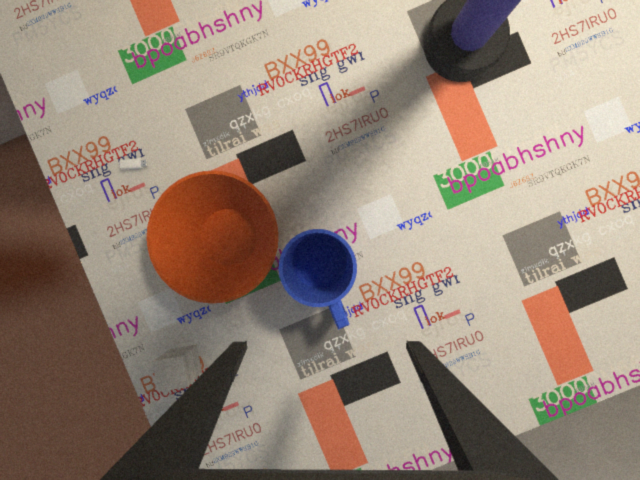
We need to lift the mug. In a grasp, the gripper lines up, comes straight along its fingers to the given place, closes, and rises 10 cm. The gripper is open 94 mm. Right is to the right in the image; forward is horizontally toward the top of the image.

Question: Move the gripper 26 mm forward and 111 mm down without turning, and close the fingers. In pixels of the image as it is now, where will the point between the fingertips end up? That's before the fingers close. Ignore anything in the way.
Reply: (326, 275)

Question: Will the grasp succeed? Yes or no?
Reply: Yes

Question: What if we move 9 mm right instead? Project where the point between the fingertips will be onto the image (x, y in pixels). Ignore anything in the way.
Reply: (341, 344)

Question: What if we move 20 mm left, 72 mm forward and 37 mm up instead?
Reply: (282, 217)
